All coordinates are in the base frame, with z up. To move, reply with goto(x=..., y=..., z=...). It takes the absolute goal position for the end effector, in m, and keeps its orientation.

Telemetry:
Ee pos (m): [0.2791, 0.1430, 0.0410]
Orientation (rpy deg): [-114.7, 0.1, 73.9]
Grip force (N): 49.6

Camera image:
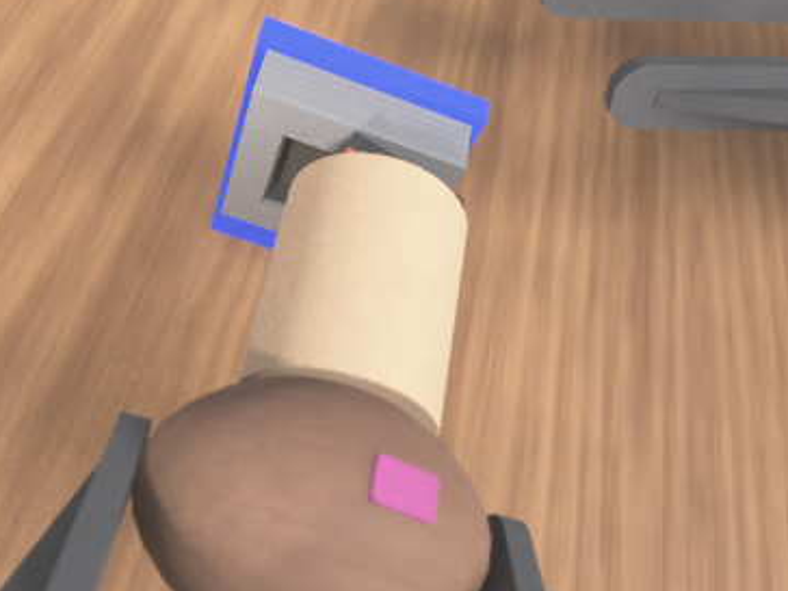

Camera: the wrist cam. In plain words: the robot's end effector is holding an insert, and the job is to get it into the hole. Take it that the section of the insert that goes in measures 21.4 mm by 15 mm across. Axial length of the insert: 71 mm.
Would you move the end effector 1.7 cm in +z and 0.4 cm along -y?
goto(x=0.2791, y=0.1390, z=0.0580)
